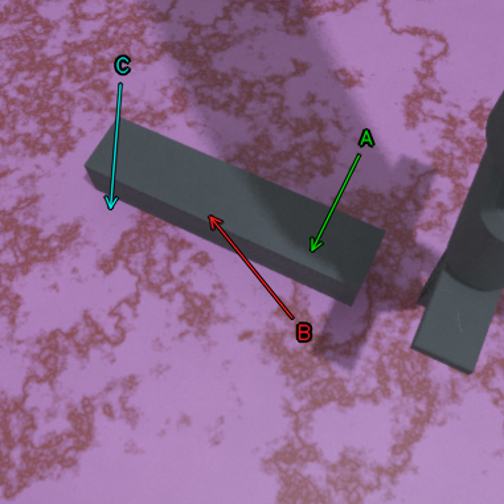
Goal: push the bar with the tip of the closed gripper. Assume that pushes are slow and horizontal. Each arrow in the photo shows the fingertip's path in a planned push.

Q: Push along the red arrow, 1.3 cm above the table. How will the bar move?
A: It slides along with almost no turn.
